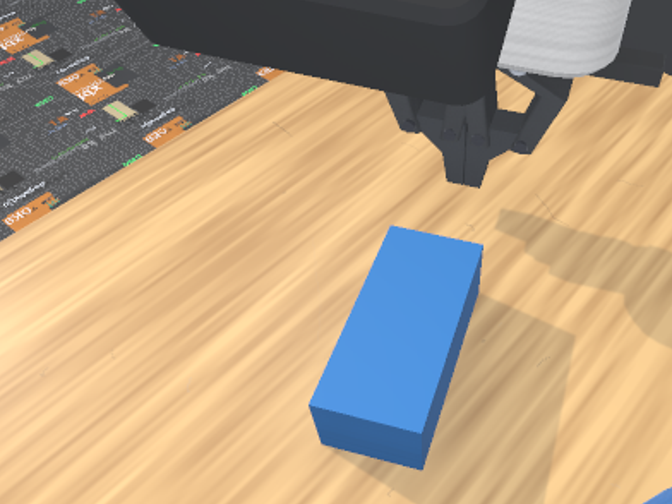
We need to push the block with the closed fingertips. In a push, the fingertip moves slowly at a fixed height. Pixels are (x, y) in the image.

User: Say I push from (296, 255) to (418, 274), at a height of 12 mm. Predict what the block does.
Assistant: It slides, and turns clockwise by about 25° (seen from above).
